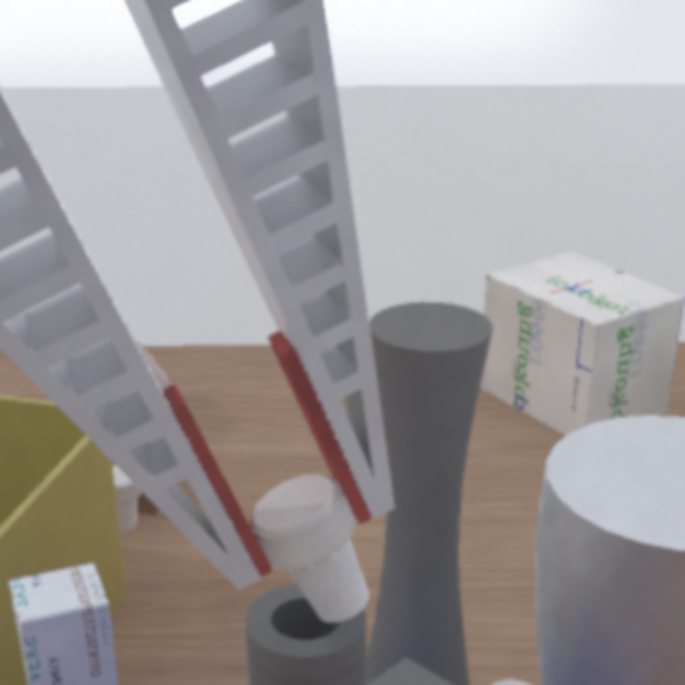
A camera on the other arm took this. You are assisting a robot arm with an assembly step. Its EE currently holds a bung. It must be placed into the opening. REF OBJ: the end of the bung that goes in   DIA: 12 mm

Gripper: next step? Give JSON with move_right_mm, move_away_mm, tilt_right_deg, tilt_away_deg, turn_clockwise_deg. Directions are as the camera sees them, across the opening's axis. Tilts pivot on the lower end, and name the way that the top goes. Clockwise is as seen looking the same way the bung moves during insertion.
{"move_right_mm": -6.7, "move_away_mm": 0.0, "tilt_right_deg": 21, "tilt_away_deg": 2, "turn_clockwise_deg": 0}
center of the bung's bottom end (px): (343, 603)
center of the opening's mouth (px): (305, 618)
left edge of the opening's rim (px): (270, 618)
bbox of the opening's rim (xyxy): [271, 597, 340, 640]
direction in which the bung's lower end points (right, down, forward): [0.36, 0.78, 0.51]
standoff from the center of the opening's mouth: 3.3 mm
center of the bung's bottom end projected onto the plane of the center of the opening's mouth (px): (343, 618)
